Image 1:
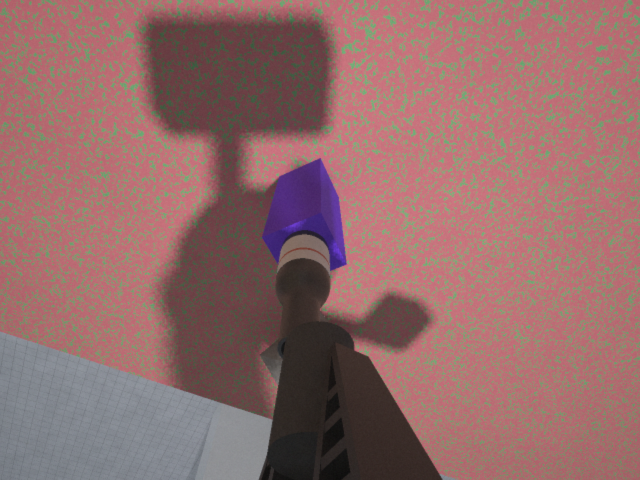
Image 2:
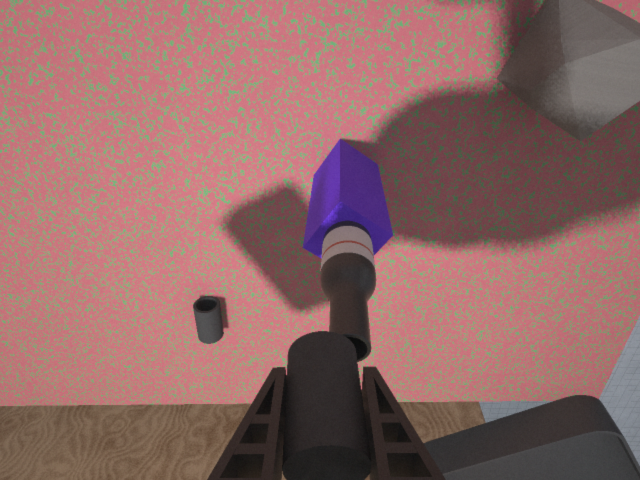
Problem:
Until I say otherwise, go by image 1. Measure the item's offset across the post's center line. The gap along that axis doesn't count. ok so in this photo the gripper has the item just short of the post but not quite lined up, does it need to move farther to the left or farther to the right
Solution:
farther to the left
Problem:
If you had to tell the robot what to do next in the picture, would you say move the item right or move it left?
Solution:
I'd say move it left.
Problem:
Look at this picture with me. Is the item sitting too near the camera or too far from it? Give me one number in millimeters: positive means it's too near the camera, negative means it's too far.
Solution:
+5 mm
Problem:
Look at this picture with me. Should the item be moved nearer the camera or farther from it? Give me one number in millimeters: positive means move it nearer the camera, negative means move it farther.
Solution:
-5 mm
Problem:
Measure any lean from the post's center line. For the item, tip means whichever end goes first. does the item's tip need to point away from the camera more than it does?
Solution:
yes
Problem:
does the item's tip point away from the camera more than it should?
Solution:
no
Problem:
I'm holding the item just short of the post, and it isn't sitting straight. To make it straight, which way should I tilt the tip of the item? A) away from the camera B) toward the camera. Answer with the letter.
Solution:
A
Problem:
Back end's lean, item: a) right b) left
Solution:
b
